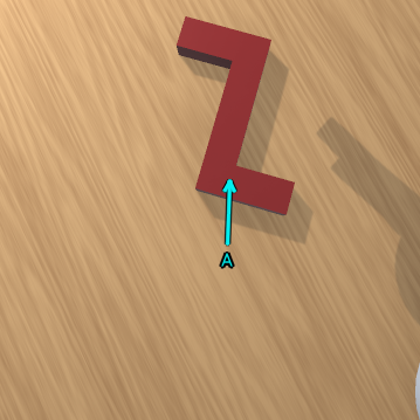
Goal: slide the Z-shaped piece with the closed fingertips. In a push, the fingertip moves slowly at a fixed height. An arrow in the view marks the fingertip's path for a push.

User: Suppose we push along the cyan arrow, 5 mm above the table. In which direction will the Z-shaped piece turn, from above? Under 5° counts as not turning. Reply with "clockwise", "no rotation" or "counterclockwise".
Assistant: no rotation

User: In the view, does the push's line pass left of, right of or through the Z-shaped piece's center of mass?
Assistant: Through it

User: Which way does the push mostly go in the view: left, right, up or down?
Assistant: up
